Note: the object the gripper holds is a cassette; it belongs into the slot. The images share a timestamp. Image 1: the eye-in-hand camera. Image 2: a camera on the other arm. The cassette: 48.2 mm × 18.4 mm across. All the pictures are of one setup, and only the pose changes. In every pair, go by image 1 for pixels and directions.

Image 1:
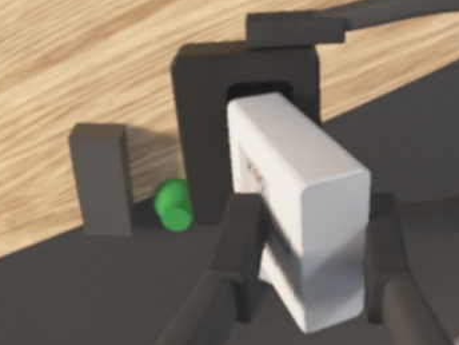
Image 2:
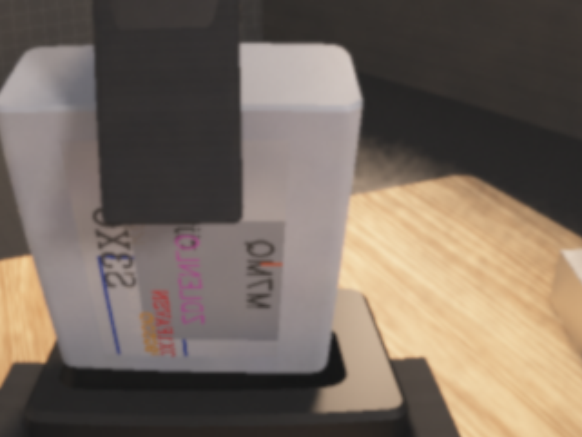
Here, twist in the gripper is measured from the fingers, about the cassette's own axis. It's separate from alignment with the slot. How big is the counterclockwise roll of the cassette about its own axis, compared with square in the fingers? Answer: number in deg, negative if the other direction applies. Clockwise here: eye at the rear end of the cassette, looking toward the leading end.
0
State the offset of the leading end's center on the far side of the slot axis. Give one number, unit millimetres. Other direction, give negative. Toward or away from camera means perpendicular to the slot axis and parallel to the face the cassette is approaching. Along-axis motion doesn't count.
1.6
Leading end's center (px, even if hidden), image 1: (258, 163)

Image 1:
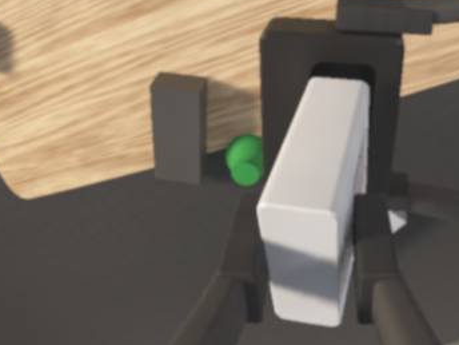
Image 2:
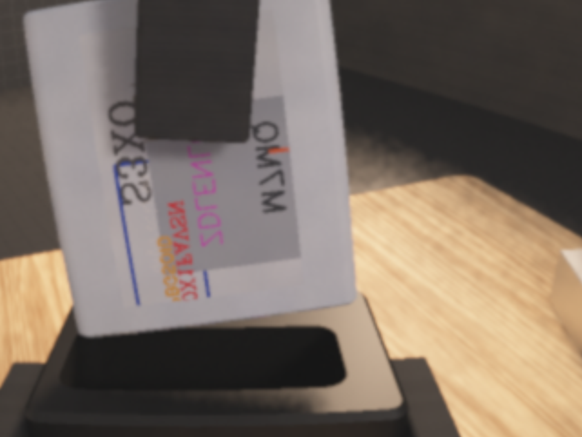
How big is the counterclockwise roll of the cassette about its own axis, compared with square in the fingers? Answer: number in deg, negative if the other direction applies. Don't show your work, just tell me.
1
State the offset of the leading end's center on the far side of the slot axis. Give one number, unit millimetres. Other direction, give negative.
-3.0
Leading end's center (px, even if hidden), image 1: (339, 141)

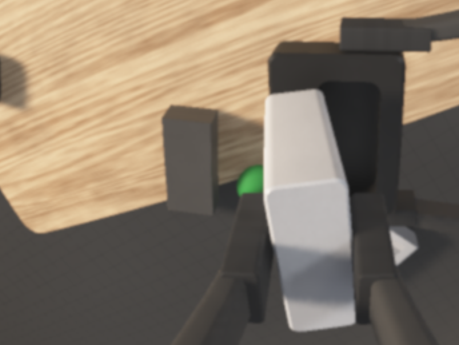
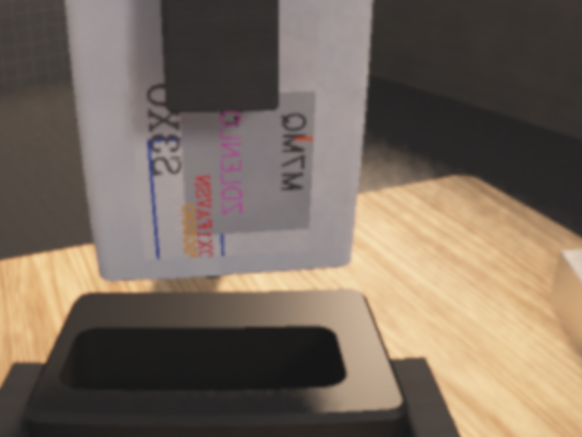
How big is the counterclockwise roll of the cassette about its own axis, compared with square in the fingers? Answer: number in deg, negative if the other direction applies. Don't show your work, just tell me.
5
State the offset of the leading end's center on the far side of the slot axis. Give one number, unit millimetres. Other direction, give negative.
-1.5
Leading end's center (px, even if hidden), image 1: (301, 157)

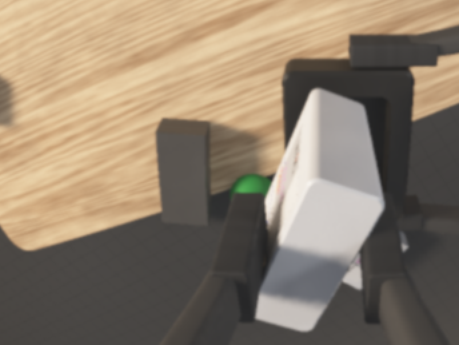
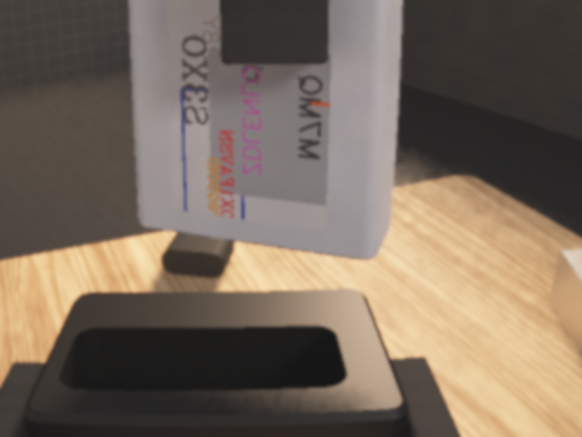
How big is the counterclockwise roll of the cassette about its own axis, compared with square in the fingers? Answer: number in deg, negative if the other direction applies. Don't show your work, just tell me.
-22
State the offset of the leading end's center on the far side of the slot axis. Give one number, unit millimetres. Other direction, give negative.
-12.6
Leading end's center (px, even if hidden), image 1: (312, 157)

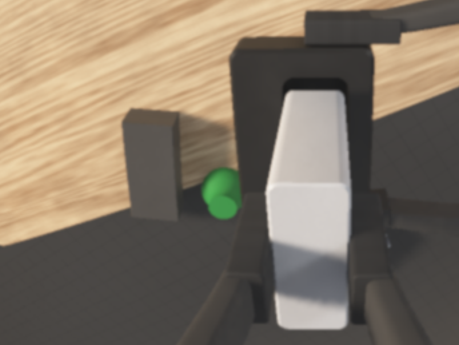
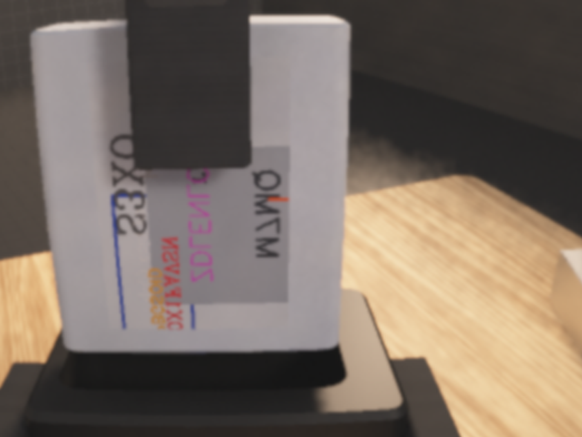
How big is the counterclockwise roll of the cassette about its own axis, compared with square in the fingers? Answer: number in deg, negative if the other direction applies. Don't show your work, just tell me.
0
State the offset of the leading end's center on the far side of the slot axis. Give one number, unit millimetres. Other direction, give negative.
0.0
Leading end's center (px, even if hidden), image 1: (315, 156)

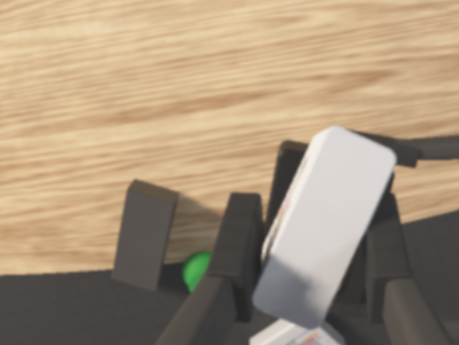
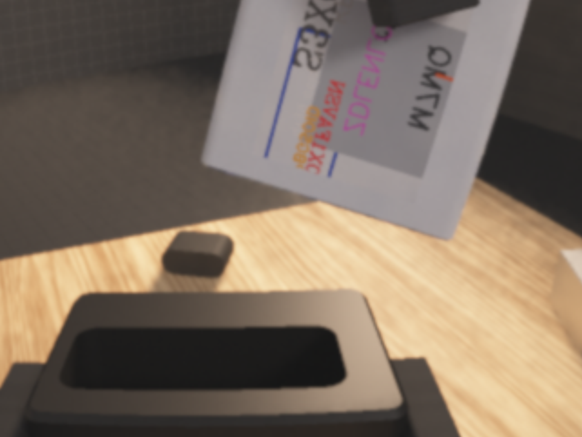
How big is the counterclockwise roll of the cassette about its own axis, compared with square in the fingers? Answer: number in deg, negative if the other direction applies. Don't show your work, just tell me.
-24
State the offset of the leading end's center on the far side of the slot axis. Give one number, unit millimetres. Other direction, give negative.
-27.1
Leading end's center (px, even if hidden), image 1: (311, 205)
